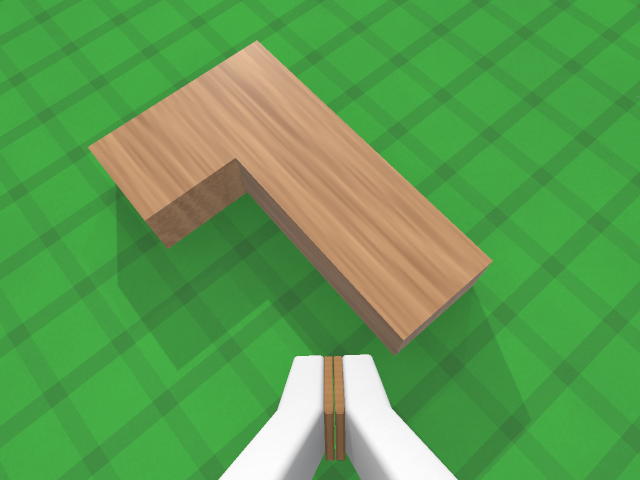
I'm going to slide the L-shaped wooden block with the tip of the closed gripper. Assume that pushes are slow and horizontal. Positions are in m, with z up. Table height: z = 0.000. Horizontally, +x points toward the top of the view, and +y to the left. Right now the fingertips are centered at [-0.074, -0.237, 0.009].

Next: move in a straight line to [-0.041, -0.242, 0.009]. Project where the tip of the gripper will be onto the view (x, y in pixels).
[350, 230]

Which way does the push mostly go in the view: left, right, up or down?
up

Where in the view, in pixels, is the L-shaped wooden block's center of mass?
[285, 182]

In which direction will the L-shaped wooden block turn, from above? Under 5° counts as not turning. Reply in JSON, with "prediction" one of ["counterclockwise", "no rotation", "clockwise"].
{"prediction": "counterclockwise"}
